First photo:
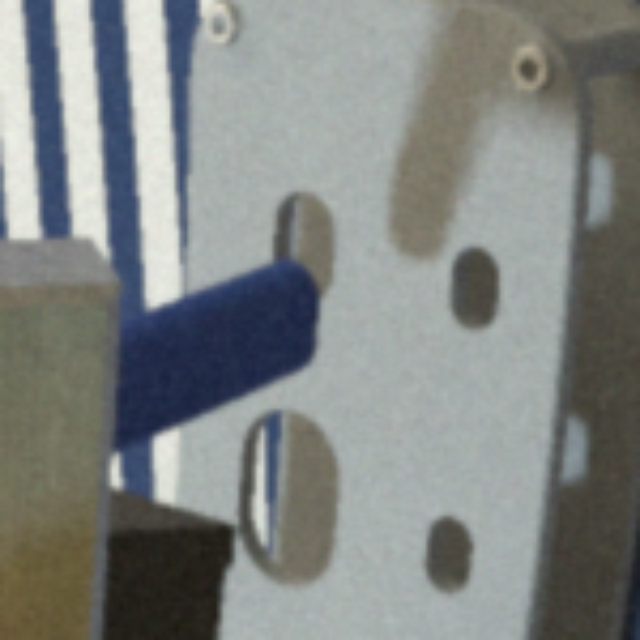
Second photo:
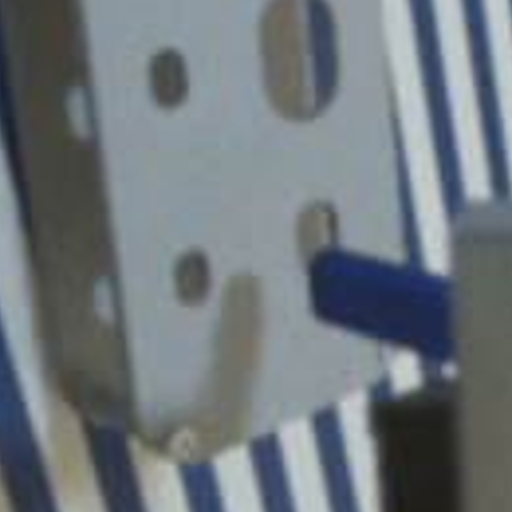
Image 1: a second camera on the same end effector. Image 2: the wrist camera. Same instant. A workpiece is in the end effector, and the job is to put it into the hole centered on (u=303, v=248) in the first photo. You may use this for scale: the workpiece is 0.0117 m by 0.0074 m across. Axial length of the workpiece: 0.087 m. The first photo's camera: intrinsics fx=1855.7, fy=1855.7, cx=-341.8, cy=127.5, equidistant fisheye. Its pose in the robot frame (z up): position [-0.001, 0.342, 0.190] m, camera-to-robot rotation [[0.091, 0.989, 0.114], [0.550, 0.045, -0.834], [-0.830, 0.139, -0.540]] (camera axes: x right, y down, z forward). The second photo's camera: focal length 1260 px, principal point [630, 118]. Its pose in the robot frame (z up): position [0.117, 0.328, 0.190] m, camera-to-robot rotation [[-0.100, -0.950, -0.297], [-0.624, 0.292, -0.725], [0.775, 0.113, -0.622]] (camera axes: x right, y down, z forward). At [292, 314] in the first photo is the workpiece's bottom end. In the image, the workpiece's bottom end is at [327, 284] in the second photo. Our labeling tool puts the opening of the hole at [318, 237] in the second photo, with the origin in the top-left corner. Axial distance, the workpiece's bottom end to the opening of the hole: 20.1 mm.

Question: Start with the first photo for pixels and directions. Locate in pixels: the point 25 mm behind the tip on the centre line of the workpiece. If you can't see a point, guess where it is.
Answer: [132, 381]
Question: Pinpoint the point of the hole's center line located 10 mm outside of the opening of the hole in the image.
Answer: [249, 265]
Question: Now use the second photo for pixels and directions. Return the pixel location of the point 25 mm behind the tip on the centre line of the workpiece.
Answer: [439, 317]
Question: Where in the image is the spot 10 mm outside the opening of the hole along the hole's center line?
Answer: [357, 248]
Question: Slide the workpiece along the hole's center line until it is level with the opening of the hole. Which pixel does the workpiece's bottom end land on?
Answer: [246, 258]
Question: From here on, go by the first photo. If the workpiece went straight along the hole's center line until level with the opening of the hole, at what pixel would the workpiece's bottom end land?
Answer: [402, 275]
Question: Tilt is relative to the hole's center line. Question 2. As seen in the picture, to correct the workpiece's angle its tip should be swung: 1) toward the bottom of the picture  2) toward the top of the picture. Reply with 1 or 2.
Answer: 1
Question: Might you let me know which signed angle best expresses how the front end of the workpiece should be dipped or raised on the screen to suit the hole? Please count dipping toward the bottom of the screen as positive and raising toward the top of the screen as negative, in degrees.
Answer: +2°
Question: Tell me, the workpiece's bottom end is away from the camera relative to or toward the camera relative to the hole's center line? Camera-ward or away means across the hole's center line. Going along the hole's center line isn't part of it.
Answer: toward
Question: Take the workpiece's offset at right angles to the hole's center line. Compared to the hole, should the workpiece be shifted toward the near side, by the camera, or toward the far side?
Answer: Toward the far side, 12 mm.
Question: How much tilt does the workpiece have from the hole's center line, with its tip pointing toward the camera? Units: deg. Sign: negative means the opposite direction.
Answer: -1
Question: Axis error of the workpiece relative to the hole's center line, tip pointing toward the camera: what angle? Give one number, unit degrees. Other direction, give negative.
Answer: -1
